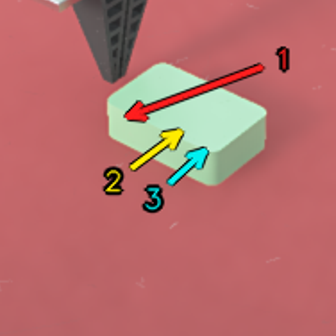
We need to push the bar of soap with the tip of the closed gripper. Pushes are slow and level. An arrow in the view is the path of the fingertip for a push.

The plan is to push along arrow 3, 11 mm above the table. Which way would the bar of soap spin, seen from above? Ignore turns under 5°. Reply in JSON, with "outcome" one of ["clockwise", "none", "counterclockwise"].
{"outcome": "counterclockwise"}
